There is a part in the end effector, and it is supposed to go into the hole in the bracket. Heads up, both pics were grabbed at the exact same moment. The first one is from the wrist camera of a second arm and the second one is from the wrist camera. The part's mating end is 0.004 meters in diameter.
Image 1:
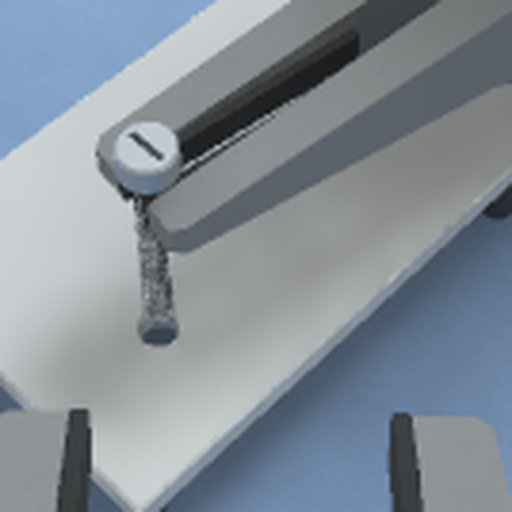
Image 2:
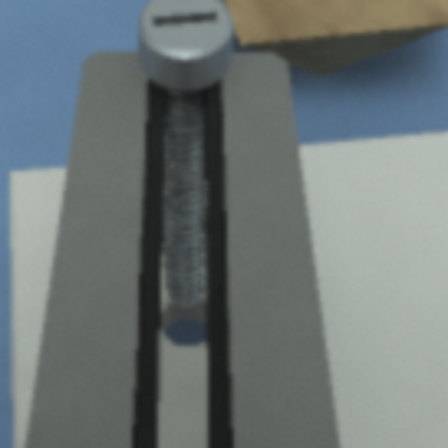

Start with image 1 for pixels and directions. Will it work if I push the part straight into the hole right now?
Yes. It's lined up and straight, so guide it straight in.
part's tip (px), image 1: (158, 310)
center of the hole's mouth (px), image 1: (159, 327)
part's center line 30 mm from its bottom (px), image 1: (147, 166)
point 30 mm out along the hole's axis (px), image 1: (148, 188)
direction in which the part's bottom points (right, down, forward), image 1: [0.02, 0.70, 0.71]
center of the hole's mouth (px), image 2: (187, 318)
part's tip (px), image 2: (185, 287)
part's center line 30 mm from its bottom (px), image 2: (185, 54)
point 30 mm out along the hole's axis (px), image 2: (189, 94)
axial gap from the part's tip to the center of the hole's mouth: 4 mm
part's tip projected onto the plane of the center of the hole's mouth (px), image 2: (185, 317)
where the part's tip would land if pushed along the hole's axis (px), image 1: (160, 329)
